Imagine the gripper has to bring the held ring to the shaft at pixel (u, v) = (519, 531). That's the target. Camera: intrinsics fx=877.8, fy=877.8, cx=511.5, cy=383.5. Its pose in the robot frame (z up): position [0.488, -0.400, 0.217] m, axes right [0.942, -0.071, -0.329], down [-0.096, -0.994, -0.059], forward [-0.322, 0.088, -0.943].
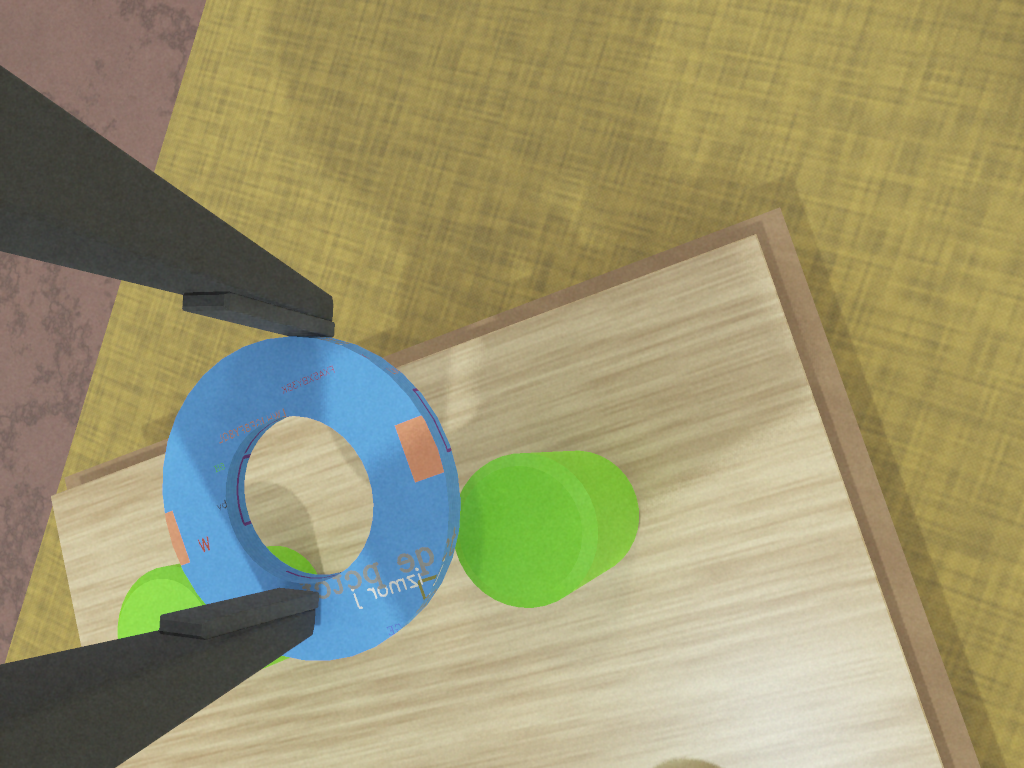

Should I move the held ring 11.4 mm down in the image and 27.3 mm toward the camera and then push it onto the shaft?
Not yet. Swing the held ring's tail end 8° up in the image, pivoting on its leading end. Then make that move, and push it straight on.

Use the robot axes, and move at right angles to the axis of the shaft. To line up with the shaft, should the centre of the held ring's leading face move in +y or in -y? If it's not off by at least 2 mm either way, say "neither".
-y

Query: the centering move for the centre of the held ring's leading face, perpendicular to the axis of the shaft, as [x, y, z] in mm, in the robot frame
[28.4, -8.1, 0.0]

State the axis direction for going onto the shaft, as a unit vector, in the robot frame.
[0.00, 0.00, -1.00]

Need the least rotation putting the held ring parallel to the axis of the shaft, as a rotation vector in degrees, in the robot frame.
[-8, 0, 0]

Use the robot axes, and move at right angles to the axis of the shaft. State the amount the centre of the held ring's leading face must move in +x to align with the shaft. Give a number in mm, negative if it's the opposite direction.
28.4
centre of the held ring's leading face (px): (314, 494)
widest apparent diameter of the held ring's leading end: 316 px
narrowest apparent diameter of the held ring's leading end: 272 px
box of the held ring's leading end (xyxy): [182, 336, 461, 648]
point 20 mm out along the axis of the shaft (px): (471, 545)
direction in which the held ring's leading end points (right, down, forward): [0.32, -0.07, 0.95]
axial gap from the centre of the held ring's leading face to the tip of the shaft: 13.2 mm
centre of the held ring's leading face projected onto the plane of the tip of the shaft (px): (356, 489)
